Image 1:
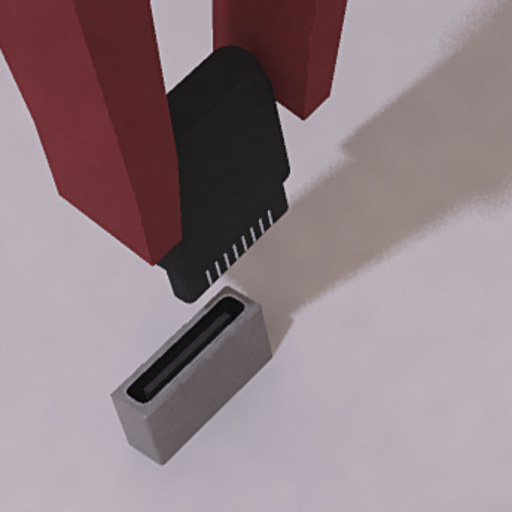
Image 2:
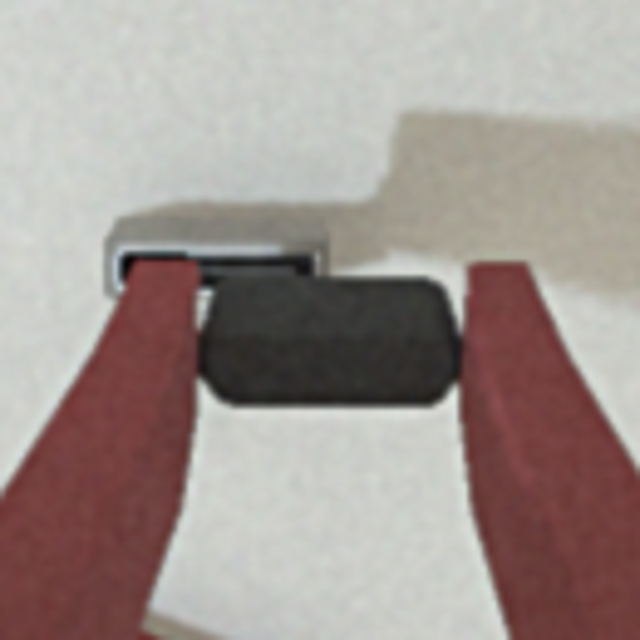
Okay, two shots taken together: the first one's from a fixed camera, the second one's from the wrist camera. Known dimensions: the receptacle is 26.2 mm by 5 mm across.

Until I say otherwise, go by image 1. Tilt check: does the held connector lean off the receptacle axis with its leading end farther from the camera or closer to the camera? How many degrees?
1 deg farther

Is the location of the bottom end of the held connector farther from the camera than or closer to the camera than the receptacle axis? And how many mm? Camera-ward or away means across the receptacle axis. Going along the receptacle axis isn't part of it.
8 mm farther

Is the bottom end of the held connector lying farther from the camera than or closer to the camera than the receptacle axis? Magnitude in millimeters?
8 mm farther
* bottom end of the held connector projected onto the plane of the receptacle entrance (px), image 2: [326, 272]
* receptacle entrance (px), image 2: [216, 271]
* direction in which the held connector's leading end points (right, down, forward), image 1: [0.10, 0.50, 0.86]
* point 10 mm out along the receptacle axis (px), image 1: [175, 310]

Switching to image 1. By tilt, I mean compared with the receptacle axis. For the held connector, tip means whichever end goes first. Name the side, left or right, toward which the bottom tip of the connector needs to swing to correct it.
left

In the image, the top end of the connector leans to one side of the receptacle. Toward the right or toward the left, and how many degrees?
Toward the left, 2°
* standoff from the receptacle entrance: 11 mm
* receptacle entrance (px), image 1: [186, 348]
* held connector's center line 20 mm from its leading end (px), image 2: [330, 337]
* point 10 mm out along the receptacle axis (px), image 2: [214, 289]
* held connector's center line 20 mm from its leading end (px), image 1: [208, 165]
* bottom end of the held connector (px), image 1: [232, 250]

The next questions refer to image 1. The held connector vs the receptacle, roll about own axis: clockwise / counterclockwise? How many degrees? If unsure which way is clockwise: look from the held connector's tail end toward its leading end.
0 deg
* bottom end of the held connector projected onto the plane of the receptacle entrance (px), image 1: [242, 295]
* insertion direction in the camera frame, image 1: [0.07, 0.52, 0.85]
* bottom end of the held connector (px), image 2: [330, 293]
